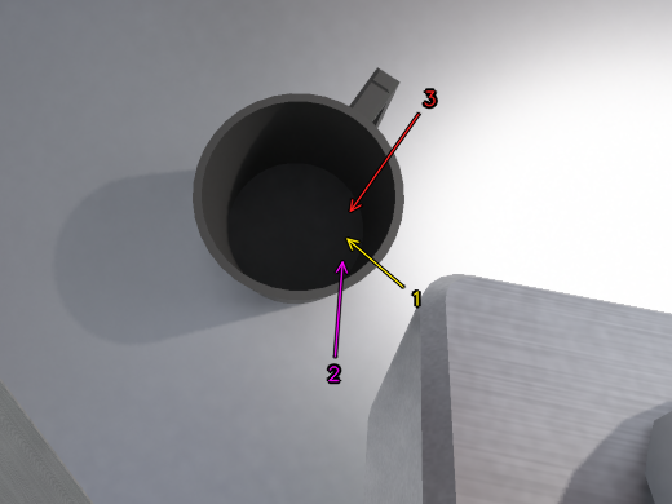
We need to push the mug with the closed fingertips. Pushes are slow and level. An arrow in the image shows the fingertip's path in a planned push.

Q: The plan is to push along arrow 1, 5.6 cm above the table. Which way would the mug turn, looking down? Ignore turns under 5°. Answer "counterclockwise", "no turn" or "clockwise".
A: no turn
